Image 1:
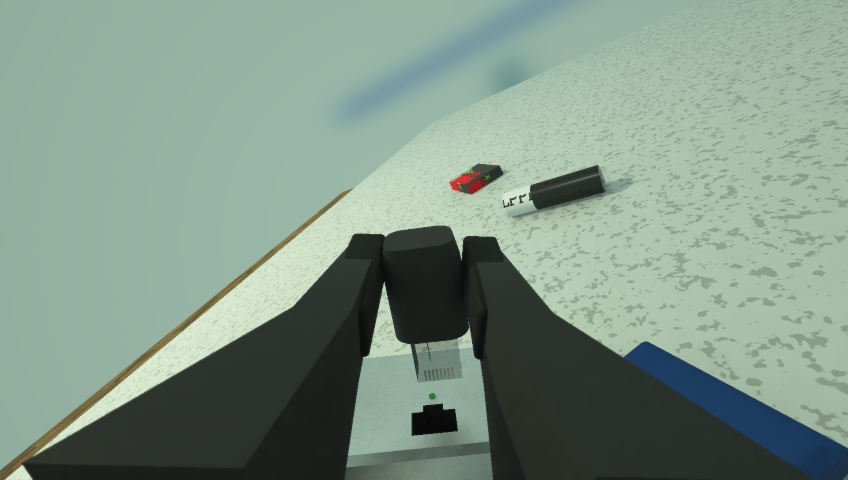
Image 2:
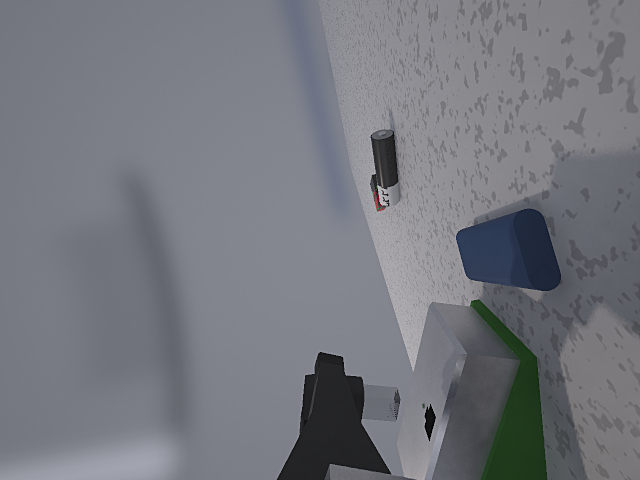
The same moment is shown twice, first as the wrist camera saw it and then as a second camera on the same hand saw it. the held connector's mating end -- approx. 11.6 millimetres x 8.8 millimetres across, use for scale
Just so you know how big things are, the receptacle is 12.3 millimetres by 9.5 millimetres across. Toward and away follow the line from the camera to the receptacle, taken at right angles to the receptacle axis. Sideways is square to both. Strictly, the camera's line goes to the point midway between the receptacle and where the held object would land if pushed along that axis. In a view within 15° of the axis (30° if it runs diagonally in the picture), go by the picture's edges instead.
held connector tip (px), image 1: (439, 371)
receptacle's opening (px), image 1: (433, 421)
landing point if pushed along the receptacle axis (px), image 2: (428, 408)
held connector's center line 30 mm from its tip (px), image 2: (325, 398)
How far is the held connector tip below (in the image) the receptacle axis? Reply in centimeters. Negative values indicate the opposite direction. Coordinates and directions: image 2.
-0.5
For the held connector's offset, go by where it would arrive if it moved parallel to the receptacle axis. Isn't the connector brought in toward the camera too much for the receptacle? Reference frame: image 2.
No
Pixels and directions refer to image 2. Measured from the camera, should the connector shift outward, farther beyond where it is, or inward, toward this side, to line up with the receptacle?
Inward
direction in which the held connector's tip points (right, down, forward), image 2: [1.00, 0.08, -0.01]
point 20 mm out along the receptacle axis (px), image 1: (426, 364)
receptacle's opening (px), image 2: (429, 422)
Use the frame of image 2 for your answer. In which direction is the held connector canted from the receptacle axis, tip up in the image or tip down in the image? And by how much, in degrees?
up, 1.7 degrees
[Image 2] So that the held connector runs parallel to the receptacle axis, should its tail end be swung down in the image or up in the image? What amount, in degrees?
up, 1.7 degrees
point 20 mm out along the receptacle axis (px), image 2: (381, 416)
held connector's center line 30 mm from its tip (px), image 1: (423, 273)
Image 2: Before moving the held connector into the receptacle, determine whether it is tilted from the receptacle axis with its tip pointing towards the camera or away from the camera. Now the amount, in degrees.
towards, 1.5 degrees
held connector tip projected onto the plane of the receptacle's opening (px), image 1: (444, 408)
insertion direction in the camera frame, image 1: [0.10, 0.91, 0.39]
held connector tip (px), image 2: (397, 404)
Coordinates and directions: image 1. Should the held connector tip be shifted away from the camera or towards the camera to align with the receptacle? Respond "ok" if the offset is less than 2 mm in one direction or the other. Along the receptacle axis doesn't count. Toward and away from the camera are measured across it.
towards
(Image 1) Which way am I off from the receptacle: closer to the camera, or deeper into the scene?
Deeper into the scene.
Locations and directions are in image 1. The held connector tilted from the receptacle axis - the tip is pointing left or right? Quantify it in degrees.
right, 2.3 degrees
